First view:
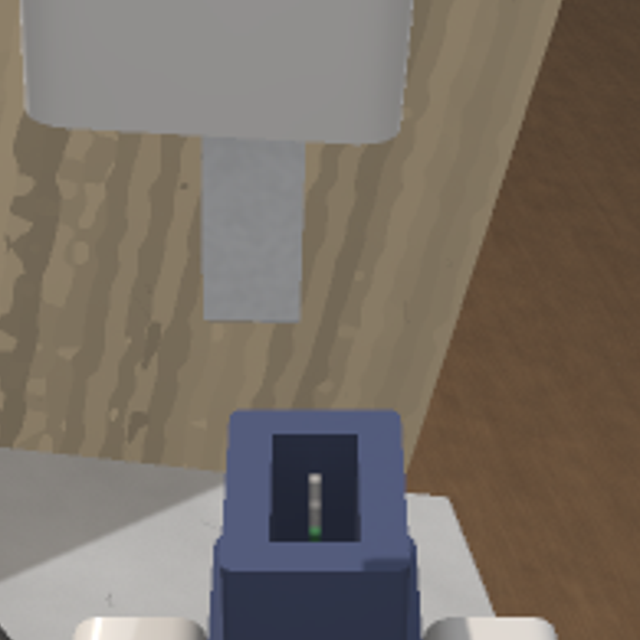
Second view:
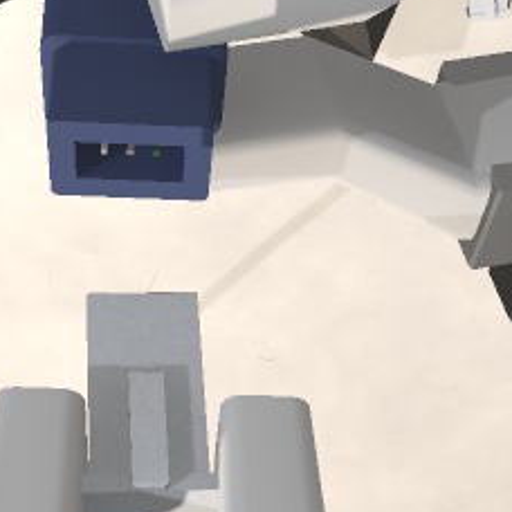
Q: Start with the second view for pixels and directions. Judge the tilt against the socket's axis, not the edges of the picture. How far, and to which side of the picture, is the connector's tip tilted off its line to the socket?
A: 4° to the left

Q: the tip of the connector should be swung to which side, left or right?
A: right

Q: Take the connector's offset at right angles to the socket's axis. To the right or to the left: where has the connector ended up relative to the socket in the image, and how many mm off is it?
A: To the right, 2.0 mm

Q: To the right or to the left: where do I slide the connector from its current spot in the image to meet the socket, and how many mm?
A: To the left, 2.0 mm

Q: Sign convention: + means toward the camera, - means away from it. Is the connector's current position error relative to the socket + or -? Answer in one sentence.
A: The error is -.

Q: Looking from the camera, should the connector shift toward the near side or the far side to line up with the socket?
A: Near side

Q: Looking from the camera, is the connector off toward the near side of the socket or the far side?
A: Far side

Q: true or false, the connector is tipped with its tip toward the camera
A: false

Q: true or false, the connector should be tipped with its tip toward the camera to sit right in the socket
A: true
